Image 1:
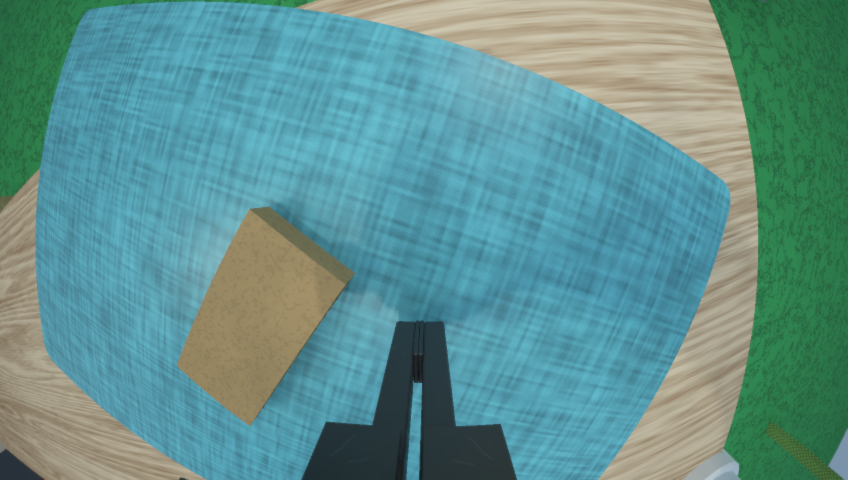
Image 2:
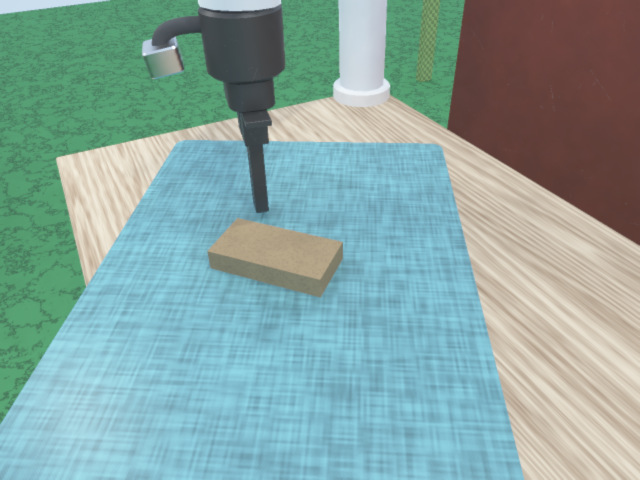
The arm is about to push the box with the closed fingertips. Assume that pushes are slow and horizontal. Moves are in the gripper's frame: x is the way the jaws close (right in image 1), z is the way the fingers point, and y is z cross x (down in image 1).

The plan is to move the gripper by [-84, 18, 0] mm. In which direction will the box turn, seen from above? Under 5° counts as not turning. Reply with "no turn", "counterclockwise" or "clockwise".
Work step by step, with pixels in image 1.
The push goes from [420, 333] to [272, 356].
In image 1, it goes mostly left.
The center of mass is at [252, 326].
The push's line passes below the center of mass.
Pushing left, below the center of mass, turns it clockwise.
Answer: clockwise

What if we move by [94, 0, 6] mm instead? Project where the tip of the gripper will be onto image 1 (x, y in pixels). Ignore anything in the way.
[587, 322]

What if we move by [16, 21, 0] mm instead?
[451, 368]

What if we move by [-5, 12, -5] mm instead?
[409, 357]
